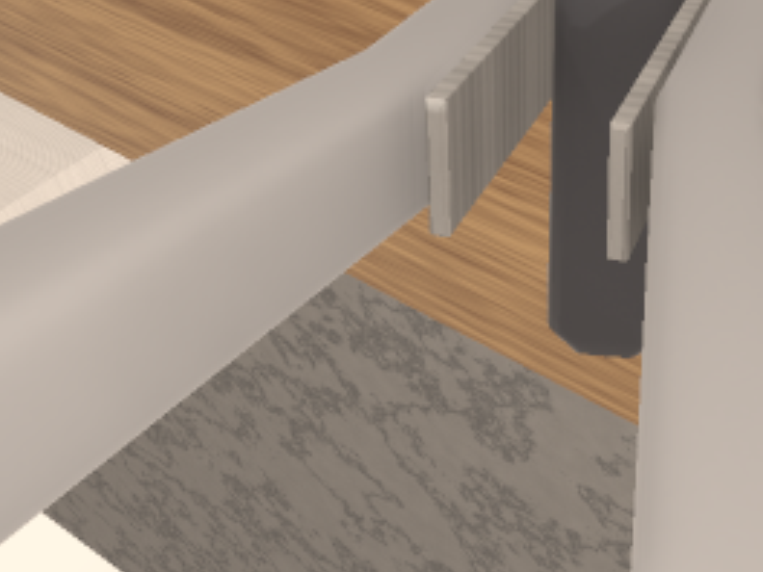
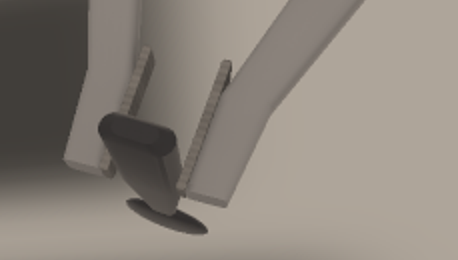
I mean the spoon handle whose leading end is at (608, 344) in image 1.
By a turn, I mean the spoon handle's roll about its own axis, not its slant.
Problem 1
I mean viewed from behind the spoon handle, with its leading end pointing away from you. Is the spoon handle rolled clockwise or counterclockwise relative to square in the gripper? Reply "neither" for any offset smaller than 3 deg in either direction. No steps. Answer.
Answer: counterclockwise
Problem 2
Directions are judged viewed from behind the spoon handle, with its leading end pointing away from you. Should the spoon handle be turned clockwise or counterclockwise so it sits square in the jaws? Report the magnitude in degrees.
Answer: clockwise, 5 deg
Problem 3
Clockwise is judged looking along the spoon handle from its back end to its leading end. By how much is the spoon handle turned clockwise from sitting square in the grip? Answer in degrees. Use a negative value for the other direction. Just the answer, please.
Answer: -5
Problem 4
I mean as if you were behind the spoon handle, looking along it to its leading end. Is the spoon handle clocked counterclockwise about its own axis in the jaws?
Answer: yes
